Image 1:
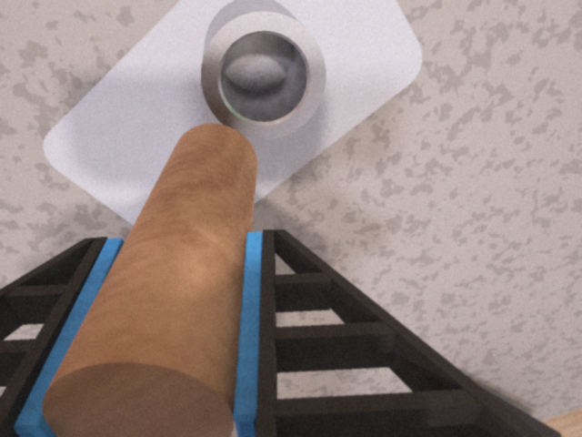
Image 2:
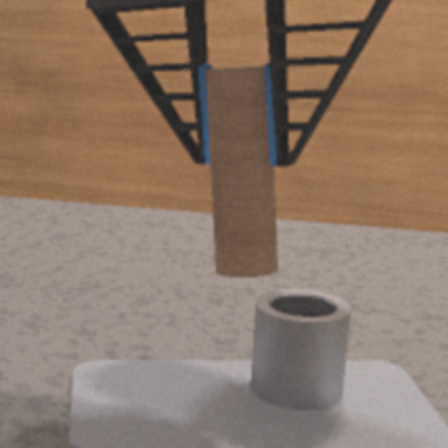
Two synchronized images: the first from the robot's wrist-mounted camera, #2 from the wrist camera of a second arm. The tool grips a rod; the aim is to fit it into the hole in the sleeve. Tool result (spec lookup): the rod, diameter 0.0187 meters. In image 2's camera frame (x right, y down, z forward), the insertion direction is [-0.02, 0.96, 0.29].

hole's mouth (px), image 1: [264, 81]
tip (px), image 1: [215, 163]
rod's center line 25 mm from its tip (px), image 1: [197, 227]
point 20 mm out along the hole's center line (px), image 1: [274, 110]
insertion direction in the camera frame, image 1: [-0.15, -0.56, 0.82]
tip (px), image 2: [246, 270]
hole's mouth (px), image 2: [303, 304]
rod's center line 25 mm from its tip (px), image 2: [243, 187]
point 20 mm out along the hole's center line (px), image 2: [307, 242]
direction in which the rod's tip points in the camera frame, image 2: [0.06, 0.98, 0.21]
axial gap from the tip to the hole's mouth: 12.2 mm
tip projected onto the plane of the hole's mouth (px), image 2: [244, 308]
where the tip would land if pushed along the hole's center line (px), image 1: [215, 141]
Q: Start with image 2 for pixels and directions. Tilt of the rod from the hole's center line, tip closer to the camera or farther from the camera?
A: closer
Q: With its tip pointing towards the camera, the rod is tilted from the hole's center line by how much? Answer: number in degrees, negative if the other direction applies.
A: 4.0
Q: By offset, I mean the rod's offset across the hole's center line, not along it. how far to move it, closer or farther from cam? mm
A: farther, 7.3 mm
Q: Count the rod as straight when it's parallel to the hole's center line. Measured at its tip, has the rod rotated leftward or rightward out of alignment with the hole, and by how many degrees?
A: Rightward, 5.6°
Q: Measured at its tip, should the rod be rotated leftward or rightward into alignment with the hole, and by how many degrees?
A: Leftward, 5.6°
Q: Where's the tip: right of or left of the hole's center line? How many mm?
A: 17.6 mm left
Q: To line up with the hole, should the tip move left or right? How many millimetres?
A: 17.6 mm right
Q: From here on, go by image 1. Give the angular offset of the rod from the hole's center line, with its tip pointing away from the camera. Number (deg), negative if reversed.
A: 1.4
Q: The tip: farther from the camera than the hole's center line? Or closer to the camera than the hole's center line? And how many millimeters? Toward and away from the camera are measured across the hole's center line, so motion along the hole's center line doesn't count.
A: 13.6 mm farther
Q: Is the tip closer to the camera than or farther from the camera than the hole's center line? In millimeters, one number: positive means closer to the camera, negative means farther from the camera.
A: -13.6
